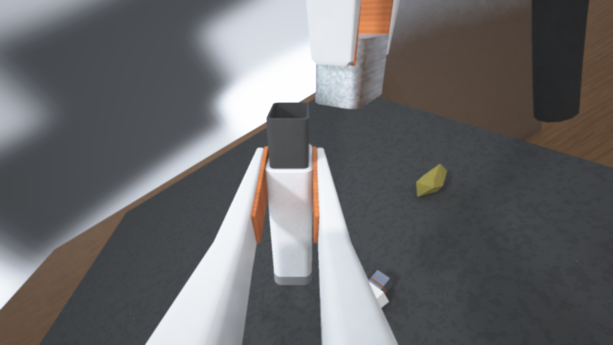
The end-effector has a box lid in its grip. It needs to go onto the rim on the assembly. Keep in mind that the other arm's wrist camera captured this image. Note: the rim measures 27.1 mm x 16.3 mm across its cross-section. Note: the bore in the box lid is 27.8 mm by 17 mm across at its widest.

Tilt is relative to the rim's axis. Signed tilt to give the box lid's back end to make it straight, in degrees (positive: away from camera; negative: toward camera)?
+2°
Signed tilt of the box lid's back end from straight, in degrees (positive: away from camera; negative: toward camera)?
-2°
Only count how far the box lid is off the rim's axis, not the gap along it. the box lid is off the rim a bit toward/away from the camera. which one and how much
away, 12 mm
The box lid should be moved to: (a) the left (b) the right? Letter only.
a
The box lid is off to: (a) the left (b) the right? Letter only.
b
